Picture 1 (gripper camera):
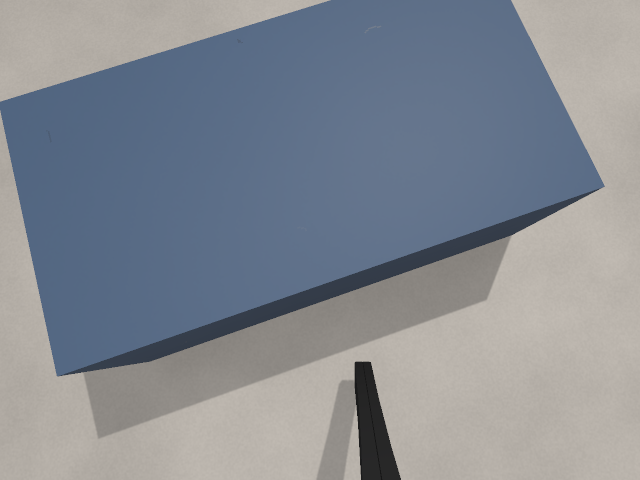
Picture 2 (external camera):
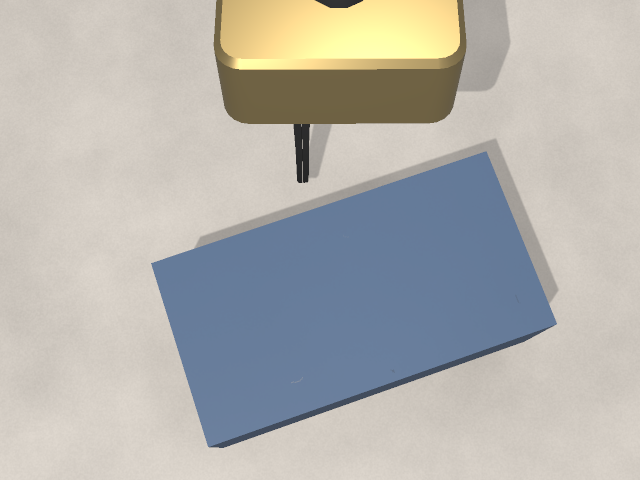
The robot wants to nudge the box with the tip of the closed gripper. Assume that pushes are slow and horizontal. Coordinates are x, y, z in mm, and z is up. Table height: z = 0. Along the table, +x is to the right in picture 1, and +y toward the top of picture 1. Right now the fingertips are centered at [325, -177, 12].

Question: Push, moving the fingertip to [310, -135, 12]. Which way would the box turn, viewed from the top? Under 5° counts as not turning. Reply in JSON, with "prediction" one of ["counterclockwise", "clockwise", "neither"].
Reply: {"prediction": "neither"}
